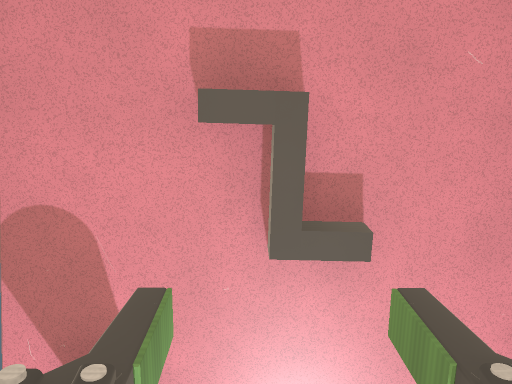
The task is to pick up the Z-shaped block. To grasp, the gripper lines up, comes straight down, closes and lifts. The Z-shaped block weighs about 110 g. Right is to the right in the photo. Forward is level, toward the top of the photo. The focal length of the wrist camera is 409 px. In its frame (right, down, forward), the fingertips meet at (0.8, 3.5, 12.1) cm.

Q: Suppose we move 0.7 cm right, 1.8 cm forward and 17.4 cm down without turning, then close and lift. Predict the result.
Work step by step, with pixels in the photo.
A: Open fingertips: (227, 166) and (318, 167)
Their height above the table: 1.1 cm
Way in: clear.
The fingers overlap it by 1.4 cm from their tips.
Width at the pads: 2.1 cm
Once gripped, the pads press on it head-on.
Weight: about 110 g
Center of mass: (286, 176), 0.6 cm horizontally from the middle of where it's gripped
The pads can hold that.
Answer: It's held firmly, and lifts cleanly.
